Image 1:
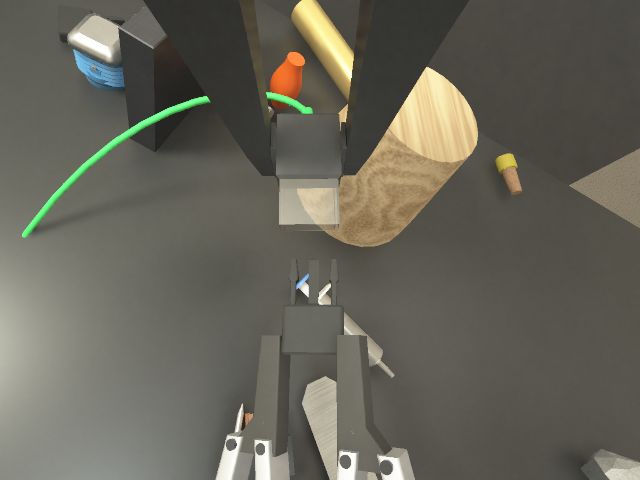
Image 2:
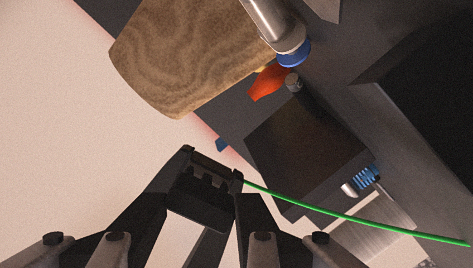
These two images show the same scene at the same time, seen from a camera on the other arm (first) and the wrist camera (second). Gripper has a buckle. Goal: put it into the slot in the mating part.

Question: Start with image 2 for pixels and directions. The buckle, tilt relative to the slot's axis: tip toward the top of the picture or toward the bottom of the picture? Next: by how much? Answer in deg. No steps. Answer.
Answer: 2° up
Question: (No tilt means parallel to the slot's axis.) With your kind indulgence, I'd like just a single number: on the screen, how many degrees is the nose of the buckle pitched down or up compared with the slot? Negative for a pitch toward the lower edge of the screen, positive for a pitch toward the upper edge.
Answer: +2°
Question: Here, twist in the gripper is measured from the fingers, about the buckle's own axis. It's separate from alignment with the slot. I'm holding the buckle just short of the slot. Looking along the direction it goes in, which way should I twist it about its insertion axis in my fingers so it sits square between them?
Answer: Counterclockwise
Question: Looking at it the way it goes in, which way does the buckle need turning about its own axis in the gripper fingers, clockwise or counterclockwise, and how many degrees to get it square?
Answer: 26° counterclockwise
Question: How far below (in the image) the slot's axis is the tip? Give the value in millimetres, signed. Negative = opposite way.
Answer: -8.2
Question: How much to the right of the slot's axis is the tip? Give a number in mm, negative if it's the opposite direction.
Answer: 1.9
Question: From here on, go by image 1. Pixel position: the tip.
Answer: (314, 260)
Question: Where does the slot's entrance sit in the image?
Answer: (309, 227)
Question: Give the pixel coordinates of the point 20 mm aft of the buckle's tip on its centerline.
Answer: (313, 304)
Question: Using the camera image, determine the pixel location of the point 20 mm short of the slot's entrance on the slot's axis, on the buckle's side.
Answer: (309, 271)
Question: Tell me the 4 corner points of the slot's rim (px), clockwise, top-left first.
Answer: (282, 225), (335, 225), (334, 229), (283, 230)
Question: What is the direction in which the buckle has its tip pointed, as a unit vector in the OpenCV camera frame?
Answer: [0.01, -0.95, 0.31]
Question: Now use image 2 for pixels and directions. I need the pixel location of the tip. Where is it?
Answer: (205, 179)
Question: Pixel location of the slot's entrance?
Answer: (203, 188)
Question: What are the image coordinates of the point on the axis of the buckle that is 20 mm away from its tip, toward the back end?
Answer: (203, 192)
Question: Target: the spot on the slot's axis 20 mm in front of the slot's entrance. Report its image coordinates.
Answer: (200, 199)
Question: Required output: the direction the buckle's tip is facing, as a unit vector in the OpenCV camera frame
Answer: [-0.05, -0.13, 0.99]
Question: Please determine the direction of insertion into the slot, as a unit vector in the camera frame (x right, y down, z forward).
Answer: [-0.04, -0.10, 0.99]
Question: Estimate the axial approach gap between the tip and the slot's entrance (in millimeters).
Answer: 13.6
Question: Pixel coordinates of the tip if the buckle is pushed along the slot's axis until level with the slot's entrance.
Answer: (207, 173)
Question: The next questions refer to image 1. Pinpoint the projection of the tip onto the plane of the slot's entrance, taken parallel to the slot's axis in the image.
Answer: (313, 232)
